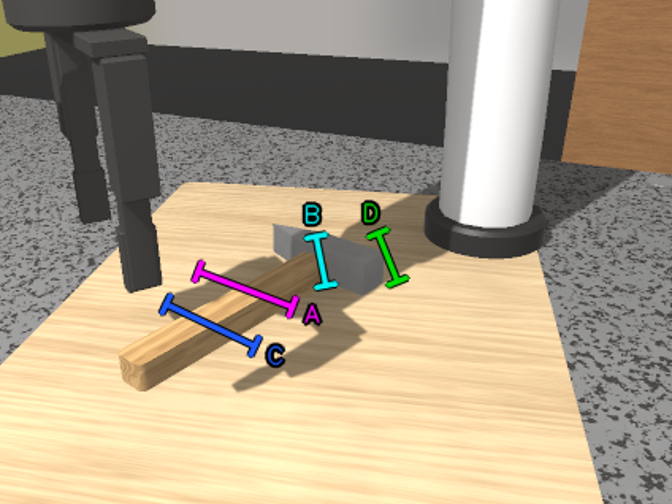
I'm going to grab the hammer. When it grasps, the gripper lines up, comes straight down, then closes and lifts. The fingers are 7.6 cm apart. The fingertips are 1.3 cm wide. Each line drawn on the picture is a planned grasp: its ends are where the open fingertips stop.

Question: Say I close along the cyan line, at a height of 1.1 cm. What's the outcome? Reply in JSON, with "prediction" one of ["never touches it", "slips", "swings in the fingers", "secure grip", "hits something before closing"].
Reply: {"prediction": "secure grip"}
